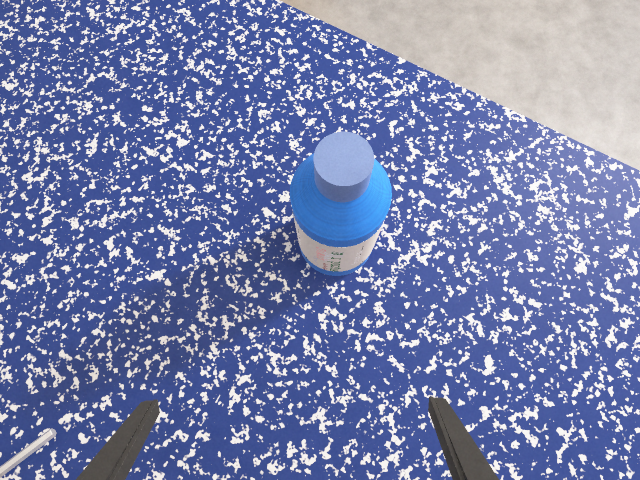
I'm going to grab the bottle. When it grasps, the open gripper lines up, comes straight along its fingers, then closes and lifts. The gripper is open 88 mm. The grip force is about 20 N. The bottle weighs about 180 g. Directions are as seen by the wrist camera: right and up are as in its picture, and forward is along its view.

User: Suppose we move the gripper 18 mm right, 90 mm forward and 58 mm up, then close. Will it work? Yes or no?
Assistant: No

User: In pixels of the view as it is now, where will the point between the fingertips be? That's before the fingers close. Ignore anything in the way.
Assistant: (336, 231)

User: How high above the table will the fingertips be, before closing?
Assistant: 85 mm
